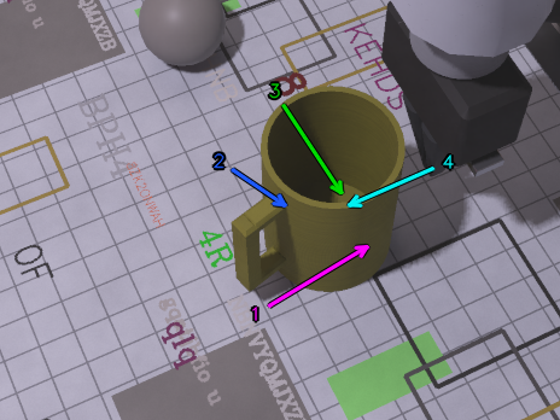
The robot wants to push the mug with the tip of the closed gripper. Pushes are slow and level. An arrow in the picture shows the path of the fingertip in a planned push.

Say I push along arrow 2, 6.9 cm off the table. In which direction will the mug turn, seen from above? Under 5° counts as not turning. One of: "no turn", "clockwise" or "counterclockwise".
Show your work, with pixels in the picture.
The push goes from (233, 170) to (284, 205).
In the picture, it goes mostly right.
The center of mass is at (321, 204). Projected to the push's height, it's at (322, 183).
The push's line passes below the center of mass.
Pushing right, below the center of mass, turns it counterclockwise.
Answer: counterclockwise
